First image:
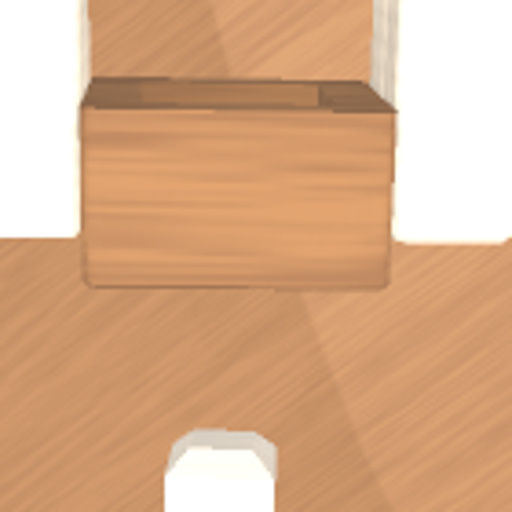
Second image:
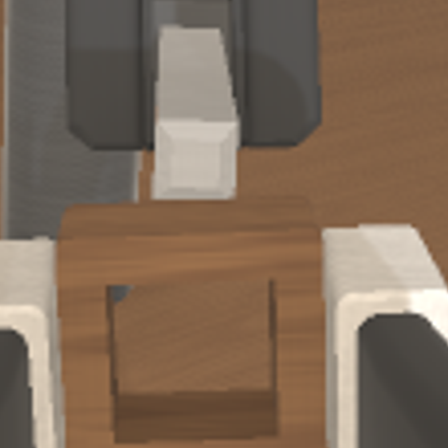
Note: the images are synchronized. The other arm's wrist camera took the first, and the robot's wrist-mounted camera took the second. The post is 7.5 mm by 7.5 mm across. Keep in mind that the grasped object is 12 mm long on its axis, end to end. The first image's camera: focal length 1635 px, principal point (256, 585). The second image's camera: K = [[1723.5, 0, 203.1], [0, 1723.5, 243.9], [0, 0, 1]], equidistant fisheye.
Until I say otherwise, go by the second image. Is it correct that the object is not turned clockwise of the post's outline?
Yes
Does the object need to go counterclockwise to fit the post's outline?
No
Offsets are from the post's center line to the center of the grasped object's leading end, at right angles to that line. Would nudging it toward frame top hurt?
No
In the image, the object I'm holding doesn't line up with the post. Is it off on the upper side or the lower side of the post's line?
lower
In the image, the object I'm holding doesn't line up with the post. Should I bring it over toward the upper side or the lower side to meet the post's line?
upper
